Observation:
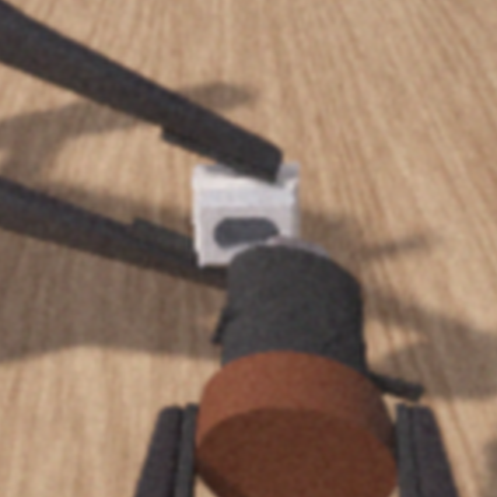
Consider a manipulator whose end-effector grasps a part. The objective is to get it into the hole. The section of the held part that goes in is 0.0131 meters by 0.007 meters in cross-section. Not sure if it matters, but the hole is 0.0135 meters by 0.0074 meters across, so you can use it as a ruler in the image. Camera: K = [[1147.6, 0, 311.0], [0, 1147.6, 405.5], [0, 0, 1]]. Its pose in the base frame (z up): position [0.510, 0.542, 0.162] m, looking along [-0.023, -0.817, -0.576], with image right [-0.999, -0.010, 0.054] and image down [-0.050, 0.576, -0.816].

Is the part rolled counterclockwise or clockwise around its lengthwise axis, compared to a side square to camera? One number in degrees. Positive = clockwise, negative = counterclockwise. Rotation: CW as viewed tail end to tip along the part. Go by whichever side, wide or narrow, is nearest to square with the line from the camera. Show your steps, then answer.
Across its tip, its midline runs from (265, 245) to (326, 263)
Square to the camera, that would run from (263, 254) to (328, 254)
So it's rolled about 19° clockwise
Answer: 19

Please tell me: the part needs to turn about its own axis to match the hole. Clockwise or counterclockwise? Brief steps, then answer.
Across its tip, its midline runs from (265, 245) to (326, 263)
Matched to the hole, that would run from (263, 254) to (328, 254)
So it's rolled about 19° clockwise
Answer: Counterclockwise

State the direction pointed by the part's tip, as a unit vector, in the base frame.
[0.03, -1.00, 0.08]

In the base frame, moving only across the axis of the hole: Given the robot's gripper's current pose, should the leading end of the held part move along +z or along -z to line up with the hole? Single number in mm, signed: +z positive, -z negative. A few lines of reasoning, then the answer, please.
Move right ≈ -9.7 mm, along [-1.00, -0.04, 0.03]
Move to the far side ≈ 0.6 mm, along [-0.03, 0.12, -0.99]
z: -9.7 × 0.03 + 0.6 × -0.99 = -0.9 mm
Answer: -0.9

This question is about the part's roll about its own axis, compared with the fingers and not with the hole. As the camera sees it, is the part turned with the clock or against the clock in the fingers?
with

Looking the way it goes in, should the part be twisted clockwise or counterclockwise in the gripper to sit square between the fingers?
It should be twisted counterclockwise in the gripper.

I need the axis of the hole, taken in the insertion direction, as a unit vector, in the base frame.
[0.03, -0.99, -0.13]

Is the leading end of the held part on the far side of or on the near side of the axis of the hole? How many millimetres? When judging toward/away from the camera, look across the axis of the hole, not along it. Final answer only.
0.6 mm to the near side

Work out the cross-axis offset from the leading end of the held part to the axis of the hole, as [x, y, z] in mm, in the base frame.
[9.6, 0.4, -0.8]

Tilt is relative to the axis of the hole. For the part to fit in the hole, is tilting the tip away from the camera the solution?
Yes

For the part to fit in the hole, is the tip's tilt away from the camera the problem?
No
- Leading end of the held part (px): (295, 254)
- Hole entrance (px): (246, 234)
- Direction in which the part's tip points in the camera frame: [-0.01, -0.64, 0.77]
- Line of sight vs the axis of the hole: 20°
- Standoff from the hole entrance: 12.3 mm
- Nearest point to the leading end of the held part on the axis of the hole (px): (244, 256)
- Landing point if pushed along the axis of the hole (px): (294, 232)
